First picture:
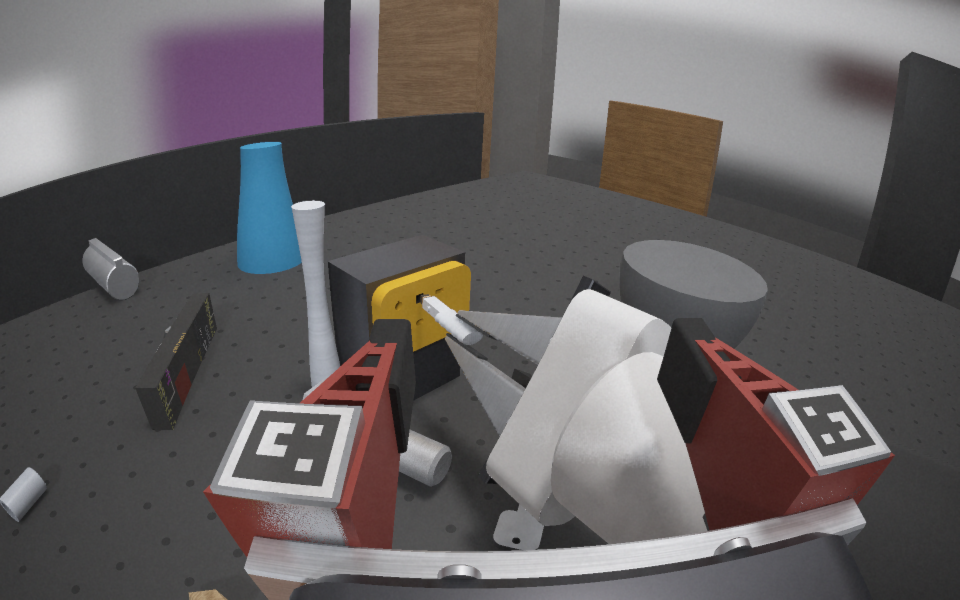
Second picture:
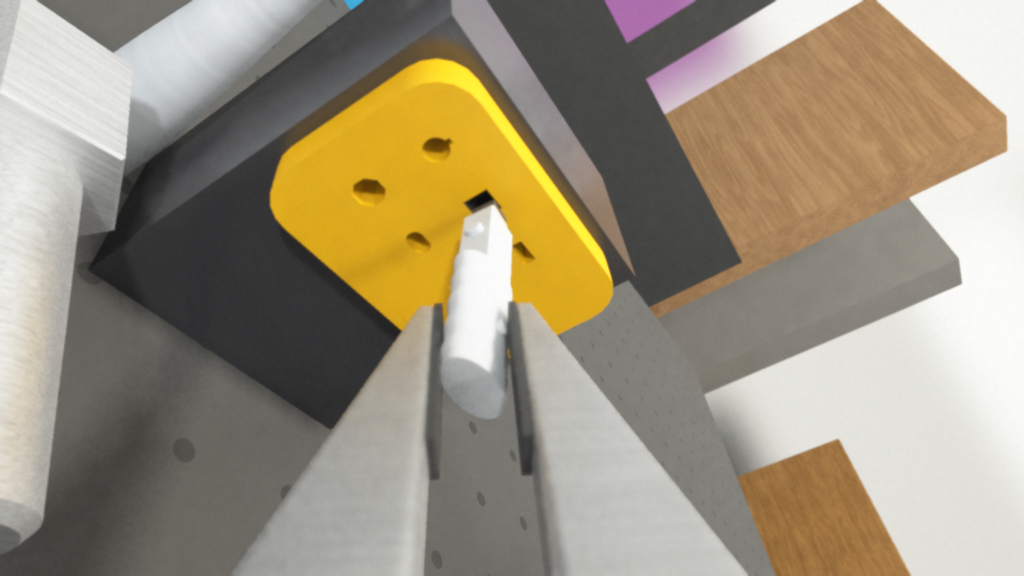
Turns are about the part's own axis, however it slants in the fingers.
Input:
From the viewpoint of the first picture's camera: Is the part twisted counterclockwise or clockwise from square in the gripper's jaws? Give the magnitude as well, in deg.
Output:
29 deg counterclockwise
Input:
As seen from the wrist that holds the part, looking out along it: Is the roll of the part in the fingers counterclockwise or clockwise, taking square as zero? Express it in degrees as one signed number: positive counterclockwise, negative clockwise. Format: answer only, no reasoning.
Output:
+29
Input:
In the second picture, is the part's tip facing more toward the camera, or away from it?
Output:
away
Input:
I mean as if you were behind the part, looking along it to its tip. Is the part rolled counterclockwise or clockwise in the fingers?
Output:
counterclockwise
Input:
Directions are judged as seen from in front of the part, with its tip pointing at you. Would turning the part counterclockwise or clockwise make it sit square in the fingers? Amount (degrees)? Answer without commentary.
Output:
29 deg counterclockwise
